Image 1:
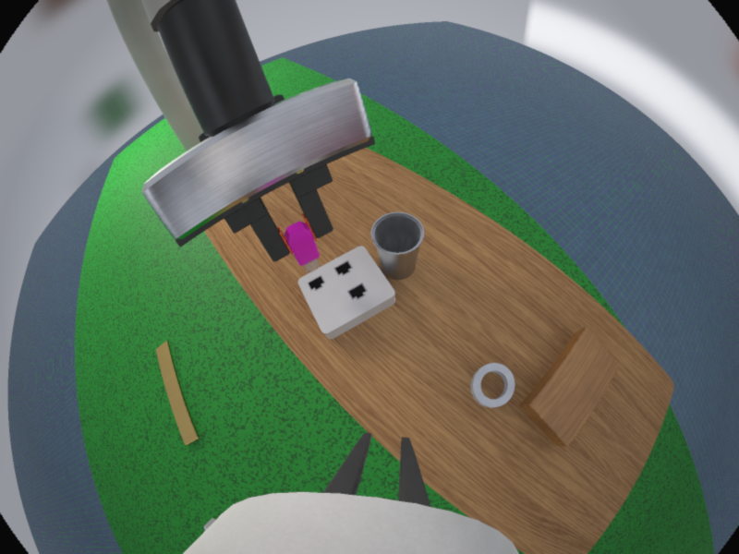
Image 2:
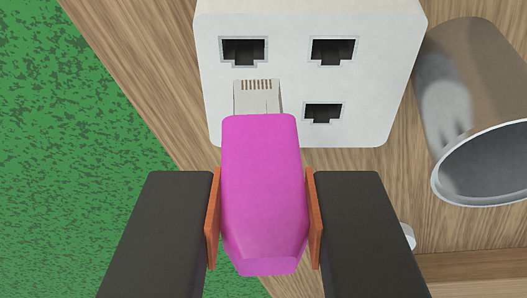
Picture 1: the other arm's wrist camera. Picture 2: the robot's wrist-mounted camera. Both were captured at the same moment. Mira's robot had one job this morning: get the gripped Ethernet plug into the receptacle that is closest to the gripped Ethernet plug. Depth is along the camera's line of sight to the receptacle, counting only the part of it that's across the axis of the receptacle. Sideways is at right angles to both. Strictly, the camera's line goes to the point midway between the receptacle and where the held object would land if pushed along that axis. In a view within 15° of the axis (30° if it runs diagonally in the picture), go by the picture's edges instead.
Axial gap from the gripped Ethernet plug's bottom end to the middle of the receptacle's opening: 20.2 mm
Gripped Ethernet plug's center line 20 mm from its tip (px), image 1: (305, 252)

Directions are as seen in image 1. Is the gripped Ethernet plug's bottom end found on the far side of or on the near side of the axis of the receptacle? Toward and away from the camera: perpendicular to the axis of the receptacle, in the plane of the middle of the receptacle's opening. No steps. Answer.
Far side
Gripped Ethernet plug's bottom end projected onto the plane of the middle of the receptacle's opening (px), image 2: (257, 41)
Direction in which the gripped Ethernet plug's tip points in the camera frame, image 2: [-0.05, -0.78, 0.63]
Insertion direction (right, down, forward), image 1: [0.09, 0.45, 0.89]
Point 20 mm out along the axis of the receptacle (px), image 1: (309, 271)
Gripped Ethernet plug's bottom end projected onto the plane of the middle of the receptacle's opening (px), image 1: (318, 278)

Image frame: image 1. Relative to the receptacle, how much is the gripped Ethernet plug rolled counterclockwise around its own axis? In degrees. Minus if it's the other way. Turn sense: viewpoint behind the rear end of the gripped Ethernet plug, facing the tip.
0.0
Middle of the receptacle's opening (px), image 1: (316, 282)
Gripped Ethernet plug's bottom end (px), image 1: (312, 266)

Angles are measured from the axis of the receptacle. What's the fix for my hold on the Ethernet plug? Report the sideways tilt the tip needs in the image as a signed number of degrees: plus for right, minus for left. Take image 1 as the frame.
3.0°

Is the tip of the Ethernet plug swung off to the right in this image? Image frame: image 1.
No.
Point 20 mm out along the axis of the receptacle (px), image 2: (241, 95)
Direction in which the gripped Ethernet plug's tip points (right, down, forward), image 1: [0.04, 0.46, 0.89]
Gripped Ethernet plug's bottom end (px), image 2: (256, 88)
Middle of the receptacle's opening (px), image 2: (243, 49)
